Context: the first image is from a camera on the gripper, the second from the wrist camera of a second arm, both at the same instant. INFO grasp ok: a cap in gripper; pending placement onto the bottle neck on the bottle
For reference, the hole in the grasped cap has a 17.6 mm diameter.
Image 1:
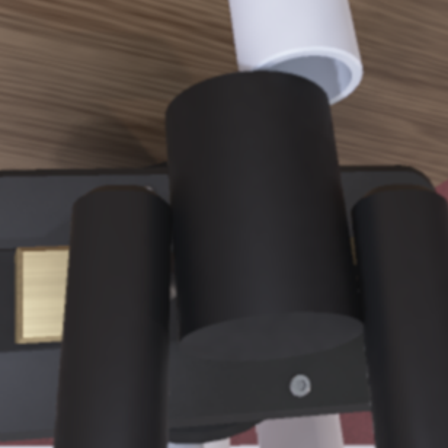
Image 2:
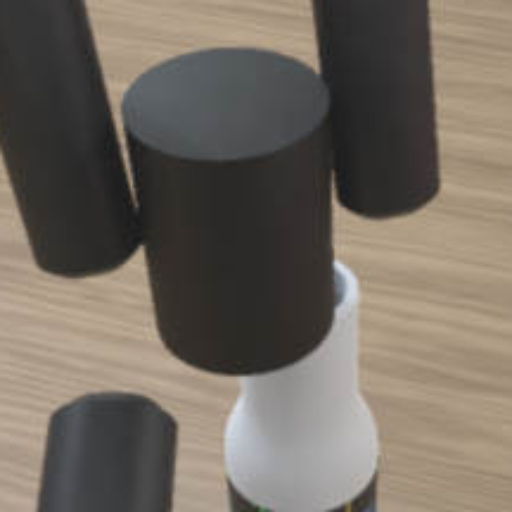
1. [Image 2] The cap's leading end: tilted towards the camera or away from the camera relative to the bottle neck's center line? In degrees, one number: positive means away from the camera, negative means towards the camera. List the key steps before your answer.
If it were straight, the cap would be seen about 50° from end-on
It's seen about 48° from end-on
Its tail end leans 50 - 48 = 2° towards the camera, so its leading end points away from the camera
Answer: +2

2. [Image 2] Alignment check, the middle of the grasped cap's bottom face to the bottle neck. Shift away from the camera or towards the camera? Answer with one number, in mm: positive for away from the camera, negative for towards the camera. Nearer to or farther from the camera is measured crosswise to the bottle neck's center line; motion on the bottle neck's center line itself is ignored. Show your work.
Image 2: leading end at [246, 314], bottle neck at [296, 287]
Image 1: leading end at [247, 110], bottle neck at [302, 83]
Let g be the gap along the axis, d the offset away from image 2's camera, and s the offset to the right in image 2
s ≈ -6.5 mm
In image 2 it looks -3.1 mm out along the axis: 0.78 g + 0.62 d + 0.02 s = -3.1
In image 1 it looks 2.3 mm out along the axis: 0.86 g - 0.49 d + 0.16 s = 2.3
Solving: g = 0.7 mm, d = -5.6 mm
Answer: +5.6

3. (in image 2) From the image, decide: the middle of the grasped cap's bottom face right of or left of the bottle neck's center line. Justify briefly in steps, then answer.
Leading end at [246, 314], bottle neck at [296, 287]
Gap along the axis ≈ 0.7 mm
Pushed straight on, it lands at [246, 318]
Its miss has a component of 51.6 px left
Scale that way ≈ 7.92 px/mm
Offset = 51.6 / 7.92 = 6.5 mm
Answer: left
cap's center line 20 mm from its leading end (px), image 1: [262, 252]
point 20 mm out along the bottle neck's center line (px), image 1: [327, 223]
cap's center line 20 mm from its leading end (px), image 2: [233, 183]
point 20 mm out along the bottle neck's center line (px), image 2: [292, 154]
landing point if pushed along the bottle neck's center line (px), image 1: [246, 106]

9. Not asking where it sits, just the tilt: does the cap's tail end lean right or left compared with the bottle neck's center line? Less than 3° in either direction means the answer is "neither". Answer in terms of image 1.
neither

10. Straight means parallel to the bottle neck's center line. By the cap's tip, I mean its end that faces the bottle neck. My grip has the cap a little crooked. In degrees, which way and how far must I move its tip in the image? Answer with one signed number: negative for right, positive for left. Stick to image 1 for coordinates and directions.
2°
